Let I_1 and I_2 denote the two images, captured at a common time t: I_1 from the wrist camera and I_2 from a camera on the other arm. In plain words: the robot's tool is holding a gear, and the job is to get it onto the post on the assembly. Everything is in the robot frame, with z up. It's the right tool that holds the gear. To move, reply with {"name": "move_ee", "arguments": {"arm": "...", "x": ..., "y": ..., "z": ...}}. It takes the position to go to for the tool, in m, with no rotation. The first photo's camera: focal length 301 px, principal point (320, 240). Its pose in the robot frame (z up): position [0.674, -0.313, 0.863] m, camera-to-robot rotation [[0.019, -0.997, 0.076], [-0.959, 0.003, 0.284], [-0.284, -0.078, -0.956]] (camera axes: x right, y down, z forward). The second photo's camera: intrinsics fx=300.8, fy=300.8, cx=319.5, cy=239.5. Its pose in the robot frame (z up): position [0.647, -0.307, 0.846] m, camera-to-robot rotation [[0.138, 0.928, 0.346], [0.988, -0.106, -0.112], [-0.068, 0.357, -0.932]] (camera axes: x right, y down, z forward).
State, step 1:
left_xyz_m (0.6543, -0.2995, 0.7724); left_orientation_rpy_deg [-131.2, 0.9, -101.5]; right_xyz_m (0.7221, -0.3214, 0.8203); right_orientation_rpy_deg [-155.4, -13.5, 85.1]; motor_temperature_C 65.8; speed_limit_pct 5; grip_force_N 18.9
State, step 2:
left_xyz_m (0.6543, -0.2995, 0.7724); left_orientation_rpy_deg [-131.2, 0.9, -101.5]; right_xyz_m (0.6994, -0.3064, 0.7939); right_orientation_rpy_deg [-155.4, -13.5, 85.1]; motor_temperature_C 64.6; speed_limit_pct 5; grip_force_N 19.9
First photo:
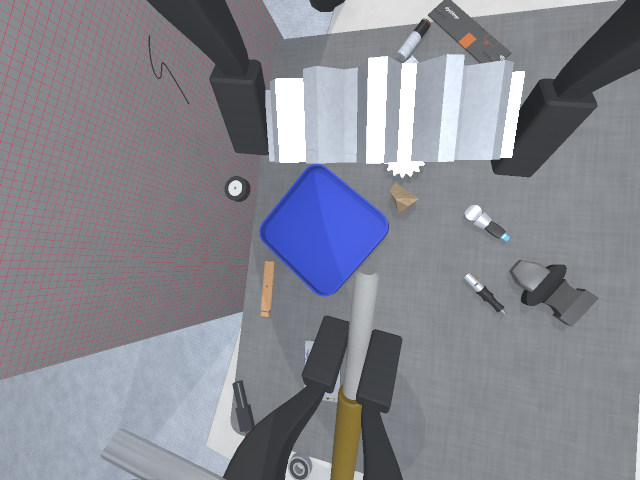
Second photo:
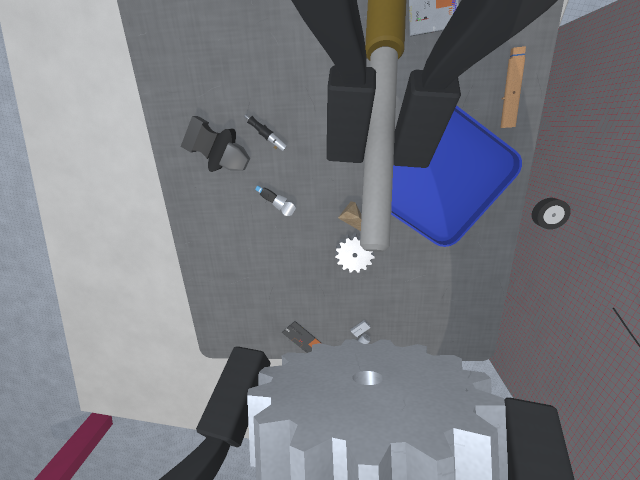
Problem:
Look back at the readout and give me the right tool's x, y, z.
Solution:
(0.6994, -0.3064, 0.7939)
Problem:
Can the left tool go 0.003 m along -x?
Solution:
{"name": "move_ee", "arguments": {"arm": "left", "x": 0.6513, "y": -0.2995, "z": 0.7724}}
